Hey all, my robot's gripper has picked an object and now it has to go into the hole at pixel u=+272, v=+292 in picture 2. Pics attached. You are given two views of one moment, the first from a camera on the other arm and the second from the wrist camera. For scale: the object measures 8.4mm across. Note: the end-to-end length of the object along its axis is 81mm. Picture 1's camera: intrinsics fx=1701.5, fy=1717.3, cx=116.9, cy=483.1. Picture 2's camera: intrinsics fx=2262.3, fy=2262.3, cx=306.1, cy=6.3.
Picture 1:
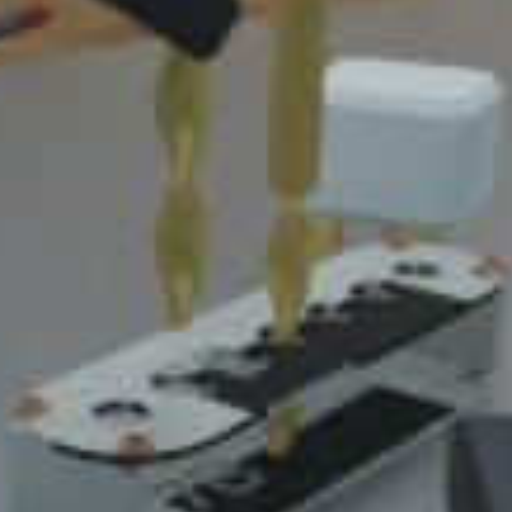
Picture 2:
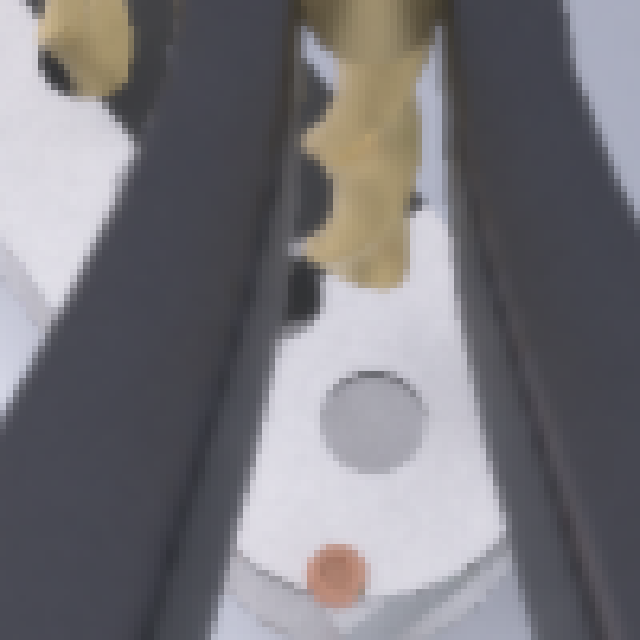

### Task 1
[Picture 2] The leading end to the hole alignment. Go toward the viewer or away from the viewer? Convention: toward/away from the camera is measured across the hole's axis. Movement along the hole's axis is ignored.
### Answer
away
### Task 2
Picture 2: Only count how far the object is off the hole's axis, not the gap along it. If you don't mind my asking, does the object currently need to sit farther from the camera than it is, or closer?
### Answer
farther
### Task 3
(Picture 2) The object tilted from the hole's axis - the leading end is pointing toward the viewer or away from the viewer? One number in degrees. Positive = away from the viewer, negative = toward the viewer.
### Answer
1
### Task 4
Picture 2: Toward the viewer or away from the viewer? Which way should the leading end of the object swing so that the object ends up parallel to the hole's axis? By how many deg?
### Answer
toward, 1 degree
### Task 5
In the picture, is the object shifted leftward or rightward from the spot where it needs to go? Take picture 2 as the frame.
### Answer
It's shifted rightward.
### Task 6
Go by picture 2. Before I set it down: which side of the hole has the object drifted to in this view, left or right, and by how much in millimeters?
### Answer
Right, 6.9 millimeters
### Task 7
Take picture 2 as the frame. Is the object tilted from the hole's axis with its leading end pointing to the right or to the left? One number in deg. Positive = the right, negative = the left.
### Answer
-1
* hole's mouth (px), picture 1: (179, 384)
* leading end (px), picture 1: (179, 320)
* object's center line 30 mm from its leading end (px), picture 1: (183, 115)
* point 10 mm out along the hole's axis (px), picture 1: (181, 322)
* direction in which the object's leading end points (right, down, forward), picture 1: [0.00, 0.89, 0.46]
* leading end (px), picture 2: (356, 261)
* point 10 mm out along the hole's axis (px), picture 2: (269, 250)
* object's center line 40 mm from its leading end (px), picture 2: (368, 39)
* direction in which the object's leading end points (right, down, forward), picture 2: [0.00, 0.45, 0.89]
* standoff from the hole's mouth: 13.1 mm
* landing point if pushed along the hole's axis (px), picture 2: (355, 317)
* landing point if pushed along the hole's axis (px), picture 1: (177, 403)
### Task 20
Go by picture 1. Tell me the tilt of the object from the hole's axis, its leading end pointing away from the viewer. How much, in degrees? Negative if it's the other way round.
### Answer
1
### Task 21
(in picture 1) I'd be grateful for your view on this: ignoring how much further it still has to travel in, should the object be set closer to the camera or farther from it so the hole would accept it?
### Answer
farther
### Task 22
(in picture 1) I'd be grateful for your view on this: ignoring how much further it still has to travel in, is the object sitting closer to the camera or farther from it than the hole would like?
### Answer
closer
